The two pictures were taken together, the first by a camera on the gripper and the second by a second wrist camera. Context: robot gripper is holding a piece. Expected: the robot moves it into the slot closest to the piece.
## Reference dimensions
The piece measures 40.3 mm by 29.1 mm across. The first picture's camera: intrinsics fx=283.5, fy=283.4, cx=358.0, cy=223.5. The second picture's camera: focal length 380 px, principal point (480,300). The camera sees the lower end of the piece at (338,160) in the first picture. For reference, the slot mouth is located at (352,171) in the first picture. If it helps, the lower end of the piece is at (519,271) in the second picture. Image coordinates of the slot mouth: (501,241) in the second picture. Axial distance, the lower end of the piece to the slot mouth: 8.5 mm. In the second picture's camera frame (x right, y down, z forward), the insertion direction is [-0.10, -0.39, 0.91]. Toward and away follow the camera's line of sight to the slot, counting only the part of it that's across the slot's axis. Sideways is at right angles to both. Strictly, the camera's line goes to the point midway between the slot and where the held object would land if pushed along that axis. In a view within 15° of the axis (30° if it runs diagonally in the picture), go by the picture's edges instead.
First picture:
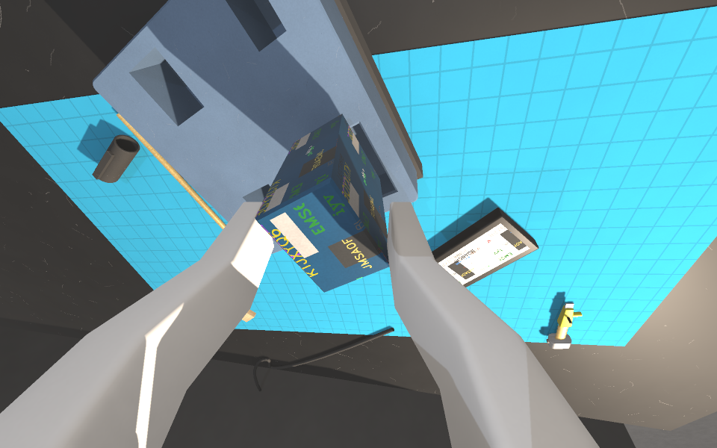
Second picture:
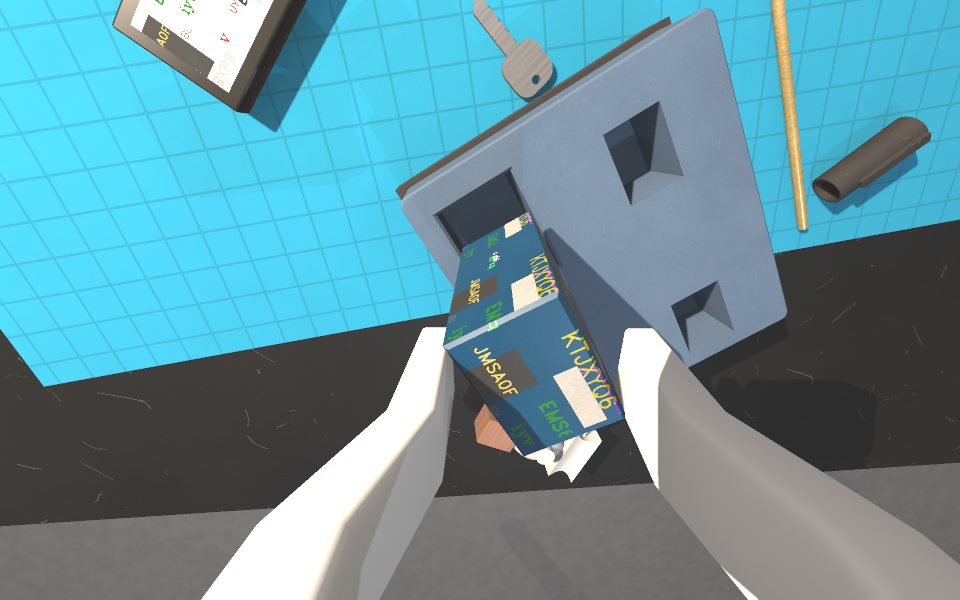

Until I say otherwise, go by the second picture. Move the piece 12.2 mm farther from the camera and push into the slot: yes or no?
No. That move goes the wrong way. Tilt the piece's back end 8° right, pivoting on its leading end. Shift the piece 12.2 mm closer to the camera. Then guide it straight in.
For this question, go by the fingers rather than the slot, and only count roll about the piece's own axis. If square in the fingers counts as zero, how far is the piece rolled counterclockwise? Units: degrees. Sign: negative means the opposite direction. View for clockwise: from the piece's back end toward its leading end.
29
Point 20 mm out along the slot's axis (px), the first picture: (347,189)
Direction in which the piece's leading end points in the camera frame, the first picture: [0.00, -0.58, 0.81]
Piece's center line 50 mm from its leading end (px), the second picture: (531,338)
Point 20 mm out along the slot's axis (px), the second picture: (509,255)
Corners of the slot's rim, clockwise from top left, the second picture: (437,216), (510,170), (559,265), (492,303)
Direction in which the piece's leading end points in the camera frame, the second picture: [0.03, -0.45, 0.89]
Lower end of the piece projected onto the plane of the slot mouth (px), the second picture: (515,265)
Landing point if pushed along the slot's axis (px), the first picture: (341,154)
